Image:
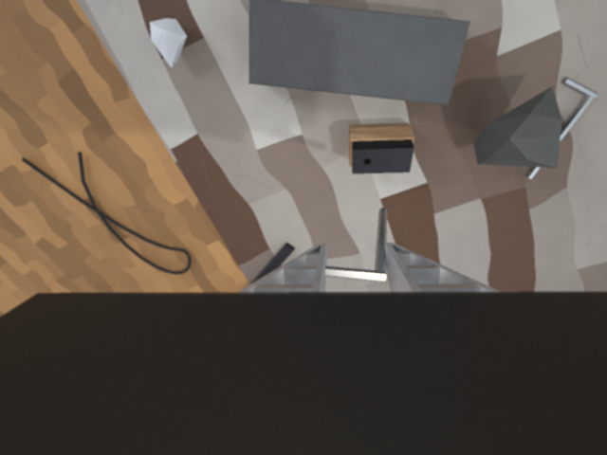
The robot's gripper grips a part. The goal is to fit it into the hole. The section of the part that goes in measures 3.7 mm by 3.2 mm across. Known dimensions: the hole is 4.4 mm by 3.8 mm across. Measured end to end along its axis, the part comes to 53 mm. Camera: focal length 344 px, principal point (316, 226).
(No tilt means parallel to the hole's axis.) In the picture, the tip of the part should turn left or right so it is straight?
left
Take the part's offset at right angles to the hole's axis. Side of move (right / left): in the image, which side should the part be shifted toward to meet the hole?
Left
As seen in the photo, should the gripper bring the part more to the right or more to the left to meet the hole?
It should bring it more to the left.
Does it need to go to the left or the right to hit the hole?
left
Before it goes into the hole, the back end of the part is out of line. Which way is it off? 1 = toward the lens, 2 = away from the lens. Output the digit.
1
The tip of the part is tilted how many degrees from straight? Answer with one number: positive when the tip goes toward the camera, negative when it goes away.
-21.0°
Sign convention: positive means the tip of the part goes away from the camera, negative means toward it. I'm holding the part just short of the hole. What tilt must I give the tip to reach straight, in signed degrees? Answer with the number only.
-21.0
